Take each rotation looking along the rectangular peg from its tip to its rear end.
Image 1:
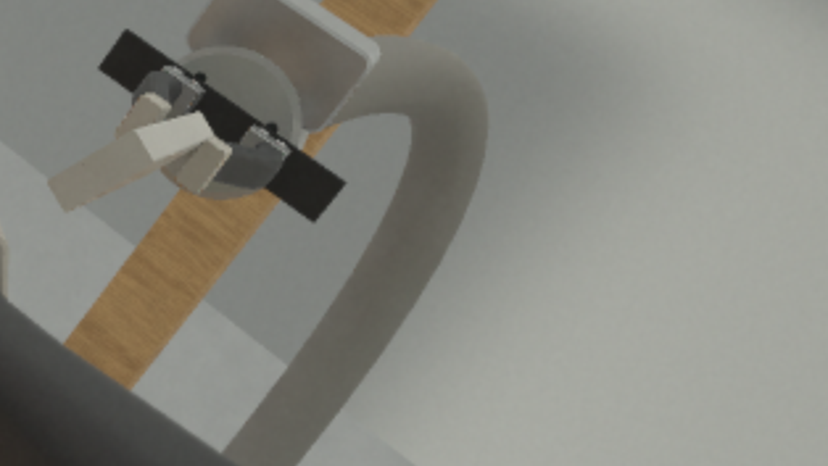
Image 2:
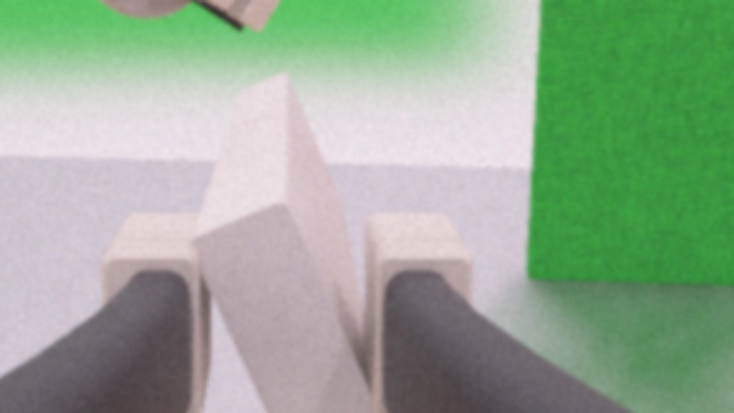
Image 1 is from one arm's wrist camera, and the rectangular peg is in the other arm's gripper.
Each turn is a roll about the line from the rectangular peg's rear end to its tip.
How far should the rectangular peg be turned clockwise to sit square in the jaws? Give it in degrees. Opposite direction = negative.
-23

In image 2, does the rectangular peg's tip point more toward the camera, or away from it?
Away
